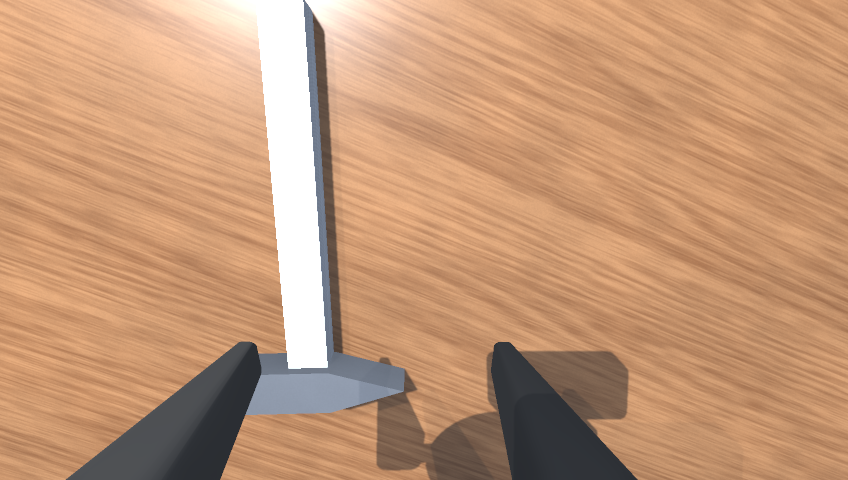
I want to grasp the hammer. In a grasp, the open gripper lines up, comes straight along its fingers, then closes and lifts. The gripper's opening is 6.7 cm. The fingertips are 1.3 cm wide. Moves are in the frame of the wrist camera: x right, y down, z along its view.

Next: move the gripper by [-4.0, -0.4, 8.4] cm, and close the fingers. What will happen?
It's held firmly, and lifts cleanly.

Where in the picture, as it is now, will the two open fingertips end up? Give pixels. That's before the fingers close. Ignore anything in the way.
[246, 299] and [383, 300]

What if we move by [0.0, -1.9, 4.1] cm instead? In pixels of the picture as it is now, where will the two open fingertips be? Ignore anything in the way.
[302, 277] and [474, 277]

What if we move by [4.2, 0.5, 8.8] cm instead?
[414, 316] and [545, 317]

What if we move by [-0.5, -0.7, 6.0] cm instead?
[303, 301] and [457, 301]

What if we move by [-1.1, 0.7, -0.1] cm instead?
[219, 383] and [455, 383]
